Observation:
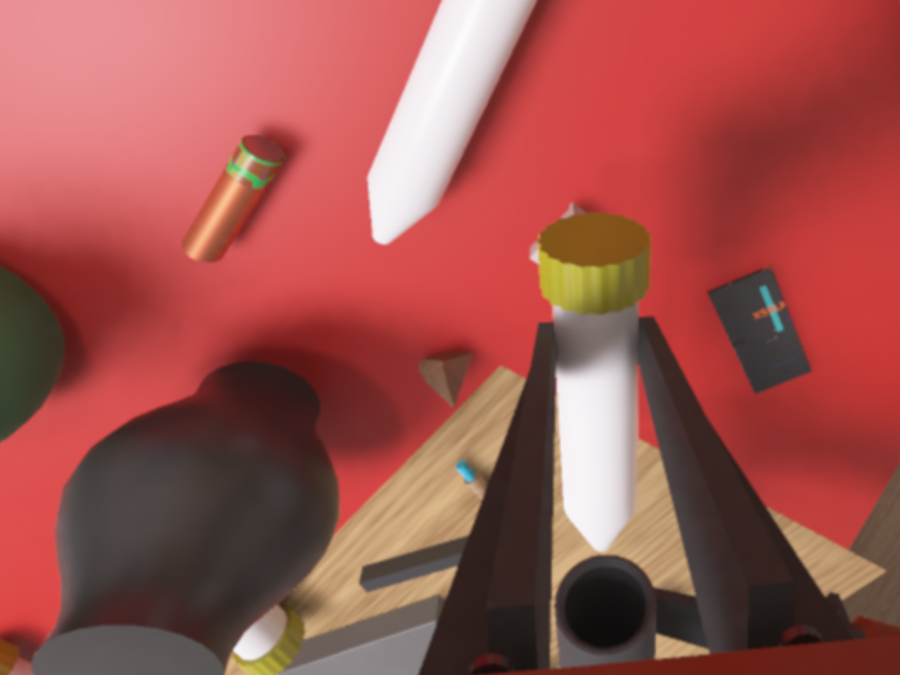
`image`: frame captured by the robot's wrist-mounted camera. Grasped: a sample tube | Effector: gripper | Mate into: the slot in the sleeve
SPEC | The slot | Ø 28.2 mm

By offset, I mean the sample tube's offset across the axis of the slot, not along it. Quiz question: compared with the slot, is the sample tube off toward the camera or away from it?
Away from it
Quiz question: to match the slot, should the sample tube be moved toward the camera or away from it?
Toward it
